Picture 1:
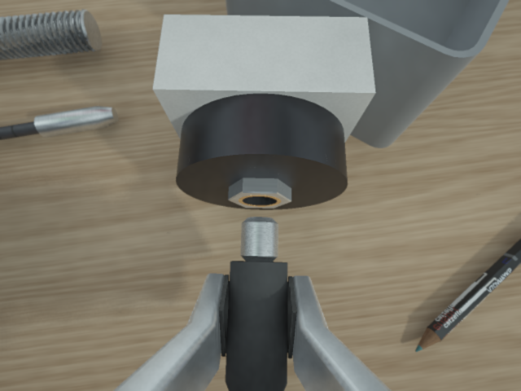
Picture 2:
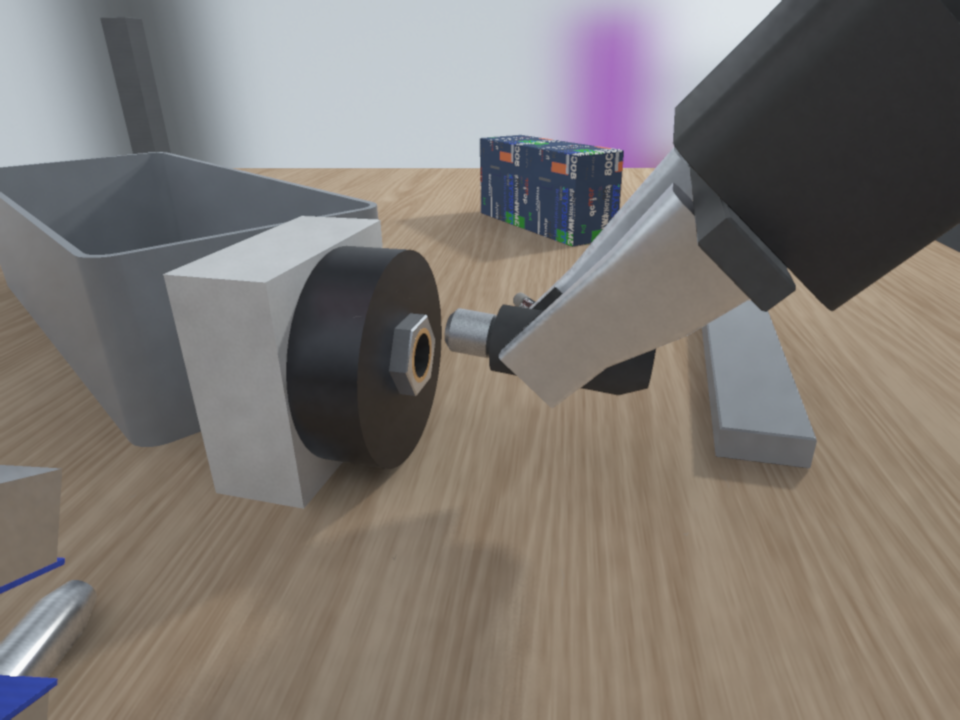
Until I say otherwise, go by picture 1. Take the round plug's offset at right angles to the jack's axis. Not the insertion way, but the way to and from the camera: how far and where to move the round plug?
8.9 mm farther from the camera
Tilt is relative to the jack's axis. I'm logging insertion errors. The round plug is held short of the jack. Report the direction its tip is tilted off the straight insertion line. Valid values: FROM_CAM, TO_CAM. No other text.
TO_CAM
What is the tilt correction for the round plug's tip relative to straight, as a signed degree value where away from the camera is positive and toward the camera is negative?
+5.3°
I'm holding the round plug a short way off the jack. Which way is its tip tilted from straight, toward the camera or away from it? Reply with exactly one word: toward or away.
toward
